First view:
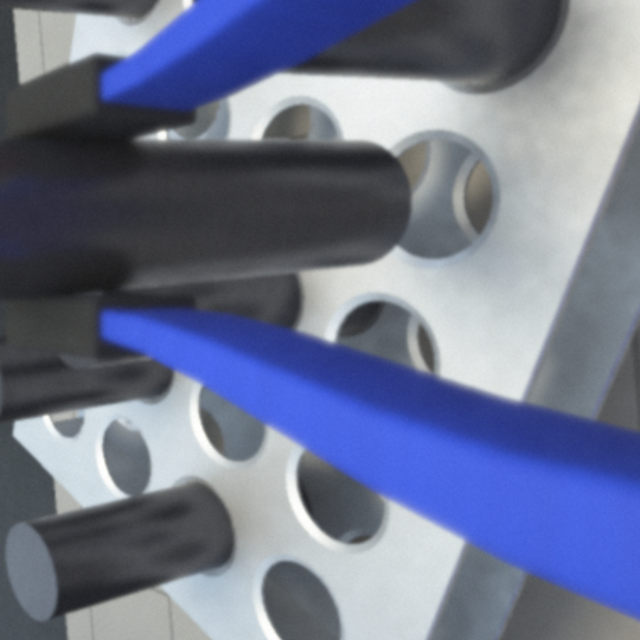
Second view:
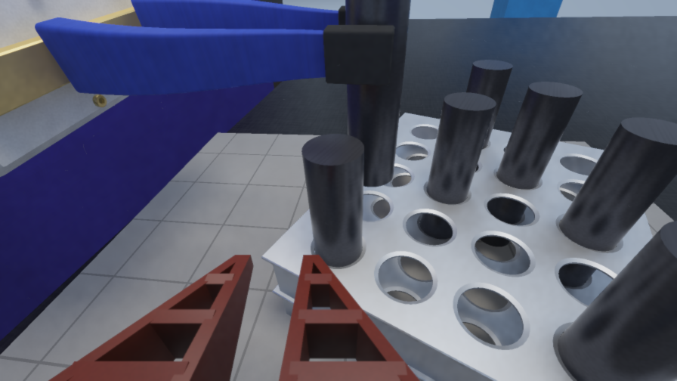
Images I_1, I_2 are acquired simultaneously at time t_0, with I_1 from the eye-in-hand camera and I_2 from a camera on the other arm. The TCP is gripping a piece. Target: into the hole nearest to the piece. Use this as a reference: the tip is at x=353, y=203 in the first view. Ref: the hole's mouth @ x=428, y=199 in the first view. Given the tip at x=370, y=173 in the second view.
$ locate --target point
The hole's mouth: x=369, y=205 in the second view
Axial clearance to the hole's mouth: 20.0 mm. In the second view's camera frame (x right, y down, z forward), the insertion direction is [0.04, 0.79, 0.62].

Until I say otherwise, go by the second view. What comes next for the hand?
It's lined up and straight, so guide it straight in.
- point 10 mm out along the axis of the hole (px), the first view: x=392, y=201
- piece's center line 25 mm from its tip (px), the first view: x=243, y=208
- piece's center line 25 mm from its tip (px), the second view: x=372, y=124
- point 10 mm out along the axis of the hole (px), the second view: x=370, y=190
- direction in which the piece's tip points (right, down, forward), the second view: [0.04, 0.79, 0.62]
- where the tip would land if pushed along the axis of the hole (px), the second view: x=369, y=205
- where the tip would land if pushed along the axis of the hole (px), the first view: x=429, y=199
